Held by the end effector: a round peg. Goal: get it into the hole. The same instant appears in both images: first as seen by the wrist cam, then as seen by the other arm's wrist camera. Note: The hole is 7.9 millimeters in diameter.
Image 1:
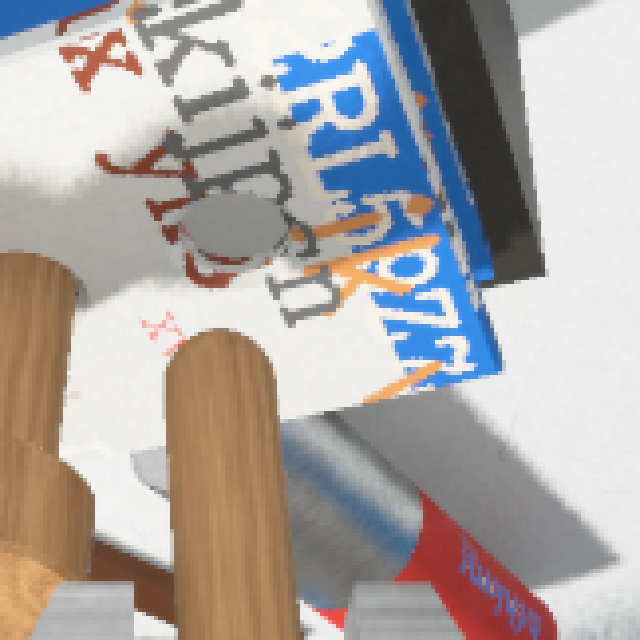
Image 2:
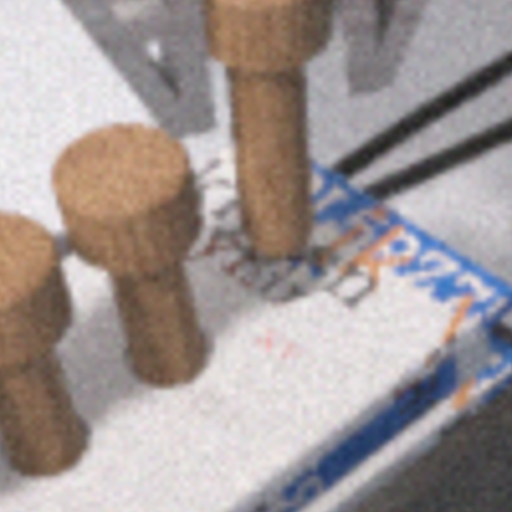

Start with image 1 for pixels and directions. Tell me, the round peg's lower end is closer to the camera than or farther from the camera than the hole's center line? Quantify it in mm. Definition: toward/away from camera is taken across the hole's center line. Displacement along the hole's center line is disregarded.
Farther, 3.1 mm
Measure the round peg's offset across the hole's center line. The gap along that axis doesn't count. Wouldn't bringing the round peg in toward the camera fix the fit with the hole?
Yes
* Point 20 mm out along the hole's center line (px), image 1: (226, 475)
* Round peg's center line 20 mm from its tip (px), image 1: (236, 592)
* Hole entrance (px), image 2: (286, 270)
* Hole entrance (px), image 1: (234, 242)
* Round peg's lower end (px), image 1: (216, 342)
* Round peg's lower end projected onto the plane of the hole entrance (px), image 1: (218, 273)
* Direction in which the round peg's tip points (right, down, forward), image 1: [-0.03, -0.85, 0.53]
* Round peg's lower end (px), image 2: (278, 247)
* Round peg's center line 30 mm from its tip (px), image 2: (261, 12)
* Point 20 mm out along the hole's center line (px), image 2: (257, 127)
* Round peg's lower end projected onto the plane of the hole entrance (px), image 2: (288, 292)
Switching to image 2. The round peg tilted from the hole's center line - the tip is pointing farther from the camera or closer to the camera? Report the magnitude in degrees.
0 deg
